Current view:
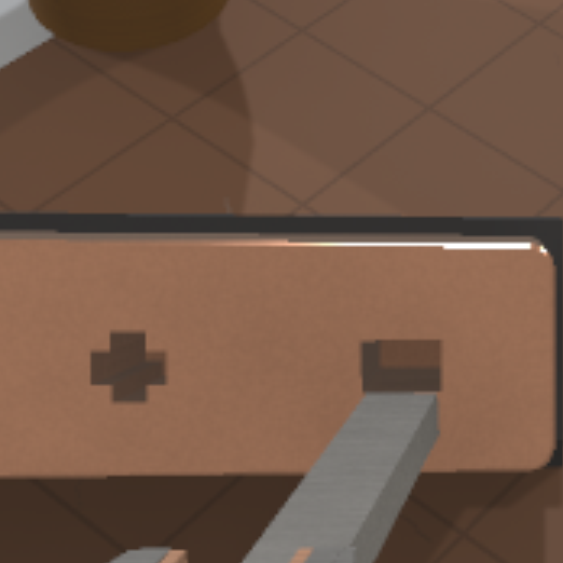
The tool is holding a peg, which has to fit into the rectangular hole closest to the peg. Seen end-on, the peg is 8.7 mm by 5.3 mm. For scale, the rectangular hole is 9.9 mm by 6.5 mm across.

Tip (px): (403,413)
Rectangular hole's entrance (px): (402,366)
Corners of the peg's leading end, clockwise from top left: (366,393), (437,392), (439,433), (369,434)
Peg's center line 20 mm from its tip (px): (369,468)
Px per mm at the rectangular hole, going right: 8.2
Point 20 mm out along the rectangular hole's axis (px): (388,387)
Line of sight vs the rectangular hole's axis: 8°
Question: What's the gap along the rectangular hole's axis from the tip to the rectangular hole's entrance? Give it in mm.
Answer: Can't tell exactly from nearly end-on: about 0 to 13 mm. A side view would help.
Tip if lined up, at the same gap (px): (400,369)
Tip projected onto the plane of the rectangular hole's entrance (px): (405,410)
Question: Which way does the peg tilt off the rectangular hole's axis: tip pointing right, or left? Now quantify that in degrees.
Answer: 7° right
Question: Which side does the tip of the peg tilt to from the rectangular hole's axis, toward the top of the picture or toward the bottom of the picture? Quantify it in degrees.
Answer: 9° up
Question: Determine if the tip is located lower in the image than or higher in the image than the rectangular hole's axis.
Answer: Lower
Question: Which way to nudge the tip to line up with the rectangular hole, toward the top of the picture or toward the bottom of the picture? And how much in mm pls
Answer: 5.5 mm up
